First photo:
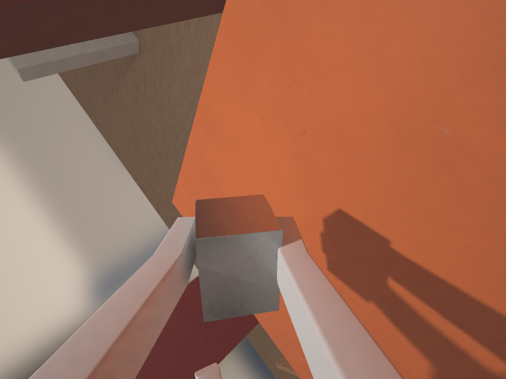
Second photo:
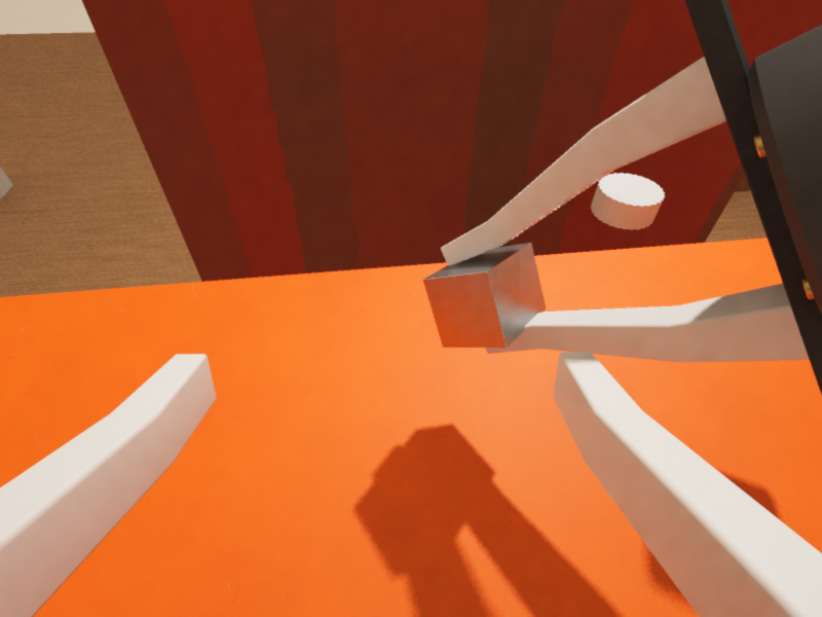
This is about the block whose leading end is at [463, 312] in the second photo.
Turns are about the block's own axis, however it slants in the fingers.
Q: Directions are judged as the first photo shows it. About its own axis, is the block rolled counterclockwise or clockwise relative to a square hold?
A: Counterclockwise
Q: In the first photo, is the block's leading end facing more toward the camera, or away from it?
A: Away
